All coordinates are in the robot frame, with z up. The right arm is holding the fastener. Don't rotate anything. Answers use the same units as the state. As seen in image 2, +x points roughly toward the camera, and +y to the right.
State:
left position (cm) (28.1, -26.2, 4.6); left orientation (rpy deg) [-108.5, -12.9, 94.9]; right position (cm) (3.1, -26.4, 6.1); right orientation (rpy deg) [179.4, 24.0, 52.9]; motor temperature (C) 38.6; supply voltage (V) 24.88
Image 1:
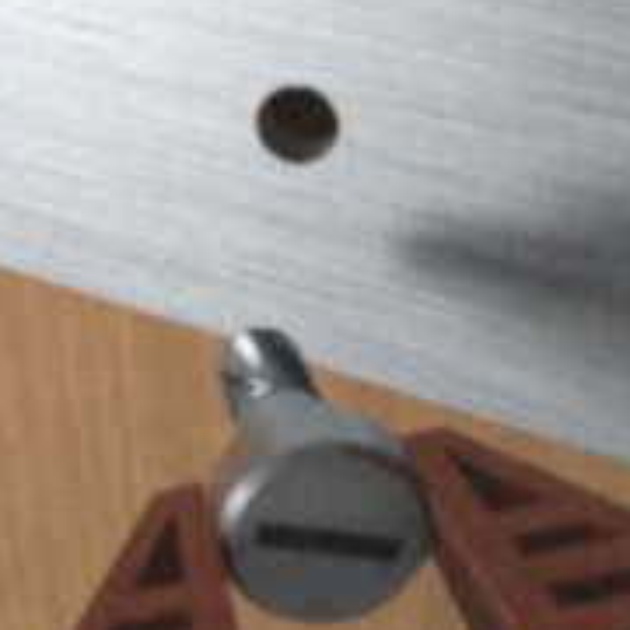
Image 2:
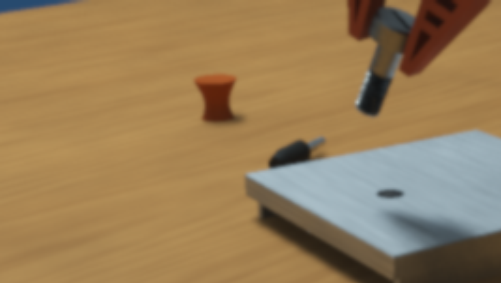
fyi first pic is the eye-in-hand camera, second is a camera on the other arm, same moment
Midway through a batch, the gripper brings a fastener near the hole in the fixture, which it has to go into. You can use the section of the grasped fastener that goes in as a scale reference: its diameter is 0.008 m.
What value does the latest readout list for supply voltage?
24.88 V
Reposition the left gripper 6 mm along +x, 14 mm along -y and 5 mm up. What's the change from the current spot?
(0.6, -1.4, 0.5)
